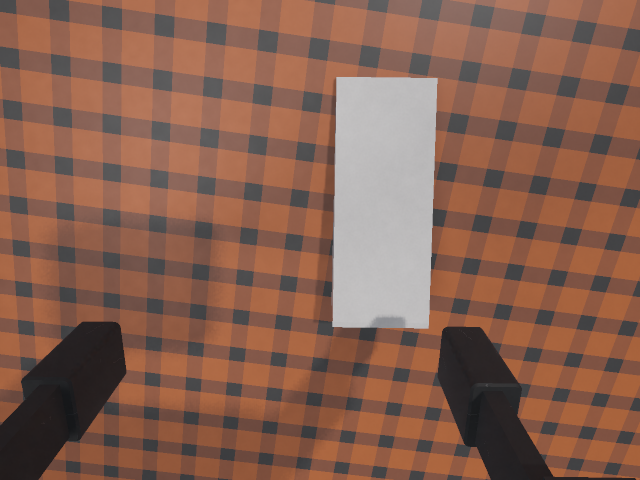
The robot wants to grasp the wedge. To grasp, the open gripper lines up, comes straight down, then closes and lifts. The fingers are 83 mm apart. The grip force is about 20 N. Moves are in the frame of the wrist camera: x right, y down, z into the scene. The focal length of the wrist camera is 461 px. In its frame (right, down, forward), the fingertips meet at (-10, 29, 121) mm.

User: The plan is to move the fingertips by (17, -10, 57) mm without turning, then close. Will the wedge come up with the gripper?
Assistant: Yes.

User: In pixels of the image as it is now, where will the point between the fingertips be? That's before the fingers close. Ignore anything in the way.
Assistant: (336, 290)
